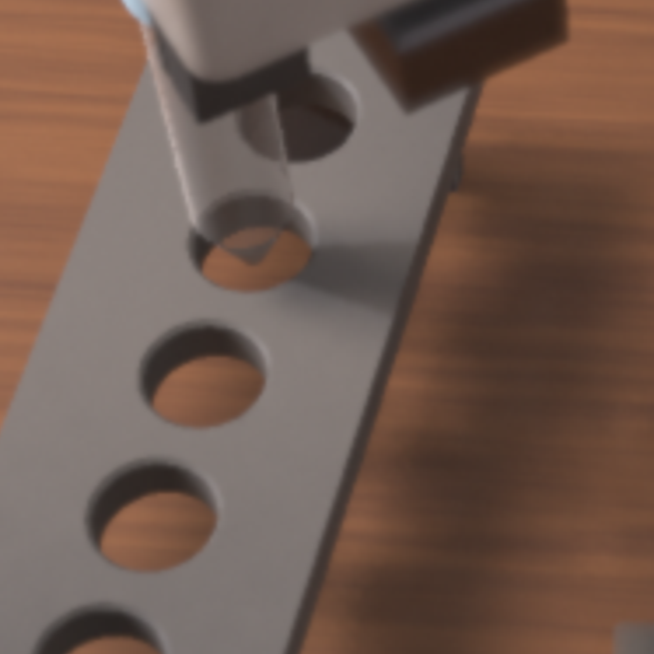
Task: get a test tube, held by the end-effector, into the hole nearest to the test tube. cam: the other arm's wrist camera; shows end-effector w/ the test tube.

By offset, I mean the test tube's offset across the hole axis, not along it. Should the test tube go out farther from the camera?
Yes

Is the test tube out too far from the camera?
No

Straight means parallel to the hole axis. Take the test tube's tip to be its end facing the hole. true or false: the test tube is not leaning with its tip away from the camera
false

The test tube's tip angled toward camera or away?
away
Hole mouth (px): (252, 240)
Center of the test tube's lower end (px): (252, 254)
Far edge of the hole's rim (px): (242, 193)
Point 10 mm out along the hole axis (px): (237, 167)
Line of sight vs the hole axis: 38°
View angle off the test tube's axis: 33°
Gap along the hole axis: 0 mm
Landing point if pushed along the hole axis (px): (253, 256)
